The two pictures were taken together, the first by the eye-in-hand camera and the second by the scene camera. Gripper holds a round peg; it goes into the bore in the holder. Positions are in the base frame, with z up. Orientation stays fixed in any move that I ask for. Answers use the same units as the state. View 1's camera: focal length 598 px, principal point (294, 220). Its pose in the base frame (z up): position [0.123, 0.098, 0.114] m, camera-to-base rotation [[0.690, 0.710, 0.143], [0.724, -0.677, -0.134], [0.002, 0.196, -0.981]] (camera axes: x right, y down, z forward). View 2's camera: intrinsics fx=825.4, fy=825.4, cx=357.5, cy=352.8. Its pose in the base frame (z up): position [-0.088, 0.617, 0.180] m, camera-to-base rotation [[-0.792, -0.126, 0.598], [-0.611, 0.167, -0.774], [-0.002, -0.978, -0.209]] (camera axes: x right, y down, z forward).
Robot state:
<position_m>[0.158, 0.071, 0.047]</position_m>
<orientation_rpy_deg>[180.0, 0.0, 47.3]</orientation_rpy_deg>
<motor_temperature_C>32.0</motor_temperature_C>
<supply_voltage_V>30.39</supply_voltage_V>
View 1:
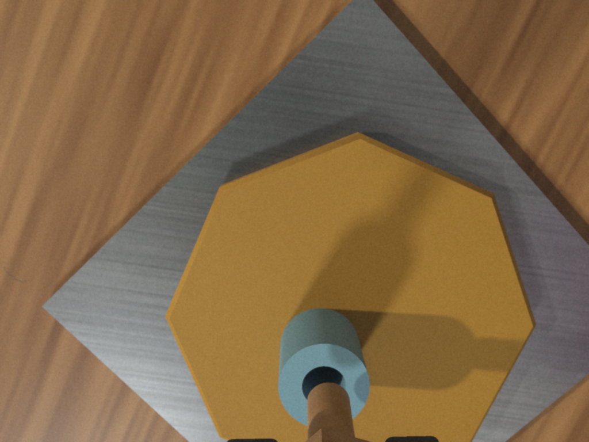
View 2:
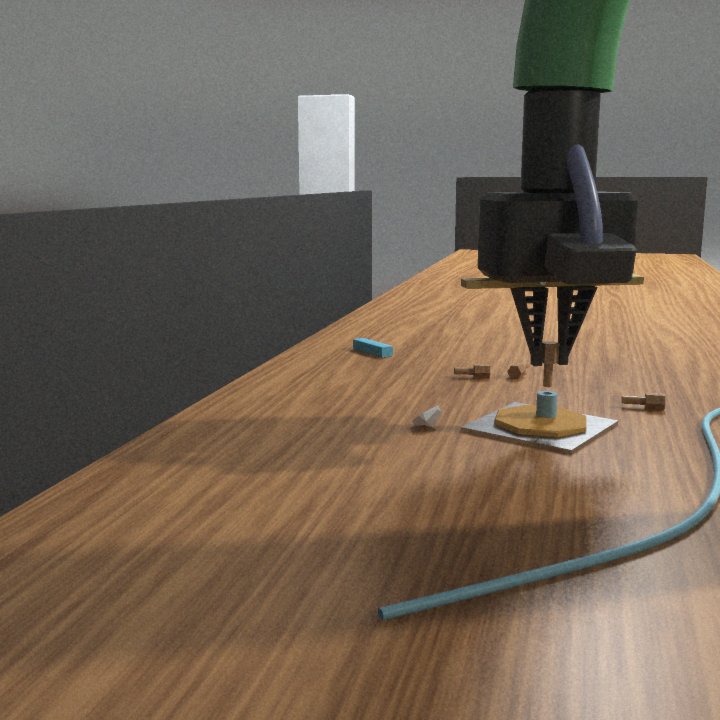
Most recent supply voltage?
30.39 V

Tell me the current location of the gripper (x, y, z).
[0.158, 0.071, 0.047]

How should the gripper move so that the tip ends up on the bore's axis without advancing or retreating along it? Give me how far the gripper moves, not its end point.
[0.000, -0.001, 0.000]
